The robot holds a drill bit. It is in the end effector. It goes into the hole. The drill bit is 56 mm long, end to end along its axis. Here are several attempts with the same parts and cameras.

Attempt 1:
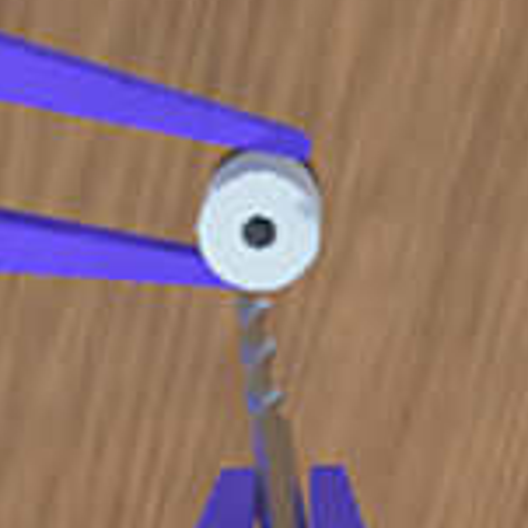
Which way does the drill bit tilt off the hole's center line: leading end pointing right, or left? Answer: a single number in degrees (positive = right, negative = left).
-6

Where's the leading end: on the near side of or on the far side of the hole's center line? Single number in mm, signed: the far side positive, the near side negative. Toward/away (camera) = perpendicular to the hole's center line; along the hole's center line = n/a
+3

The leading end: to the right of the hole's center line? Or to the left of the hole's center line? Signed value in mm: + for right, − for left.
+1

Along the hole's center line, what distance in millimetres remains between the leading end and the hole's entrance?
Unclear when looking along the axis: about 5 to 27 mm. A look from the side would help.

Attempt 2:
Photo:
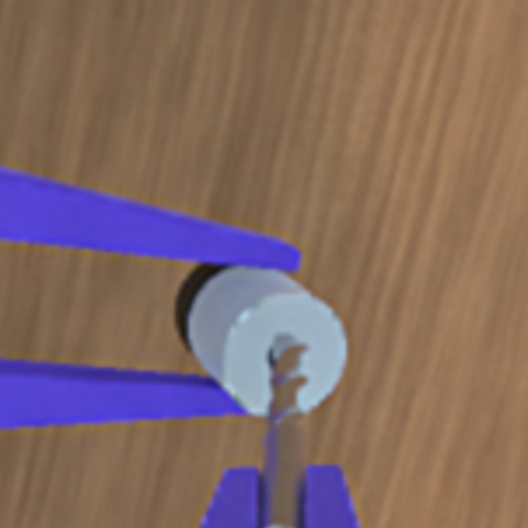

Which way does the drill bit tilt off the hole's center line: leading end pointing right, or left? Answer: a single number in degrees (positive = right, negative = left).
+20

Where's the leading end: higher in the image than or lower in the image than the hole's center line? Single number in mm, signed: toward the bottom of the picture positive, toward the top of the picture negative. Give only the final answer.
-2

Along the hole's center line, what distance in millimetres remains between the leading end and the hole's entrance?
2 mm

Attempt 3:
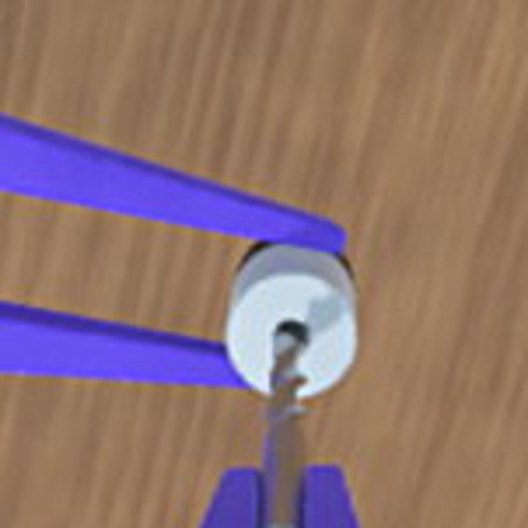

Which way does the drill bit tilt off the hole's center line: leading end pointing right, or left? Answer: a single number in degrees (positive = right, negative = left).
0

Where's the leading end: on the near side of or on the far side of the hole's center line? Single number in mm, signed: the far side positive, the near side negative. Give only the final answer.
0

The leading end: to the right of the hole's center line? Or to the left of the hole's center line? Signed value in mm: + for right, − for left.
0

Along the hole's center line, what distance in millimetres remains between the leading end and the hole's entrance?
2 mm

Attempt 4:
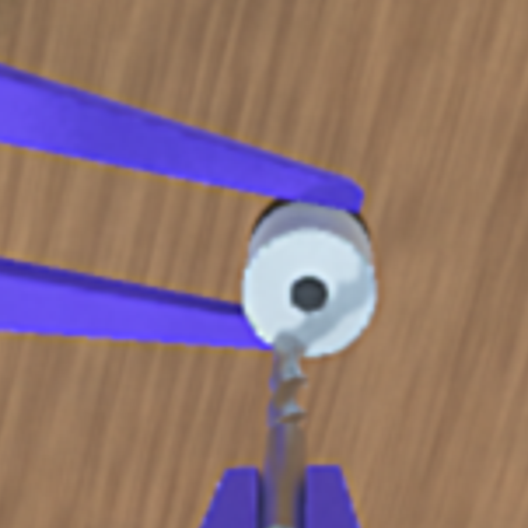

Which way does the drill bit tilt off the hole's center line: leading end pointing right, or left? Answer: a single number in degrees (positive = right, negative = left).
0

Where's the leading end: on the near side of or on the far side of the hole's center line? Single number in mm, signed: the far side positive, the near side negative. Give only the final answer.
+6

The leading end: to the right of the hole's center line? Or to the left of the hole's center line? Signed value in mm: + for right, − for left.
-2

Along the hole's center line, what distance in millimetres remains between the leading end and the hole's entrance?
1 mm
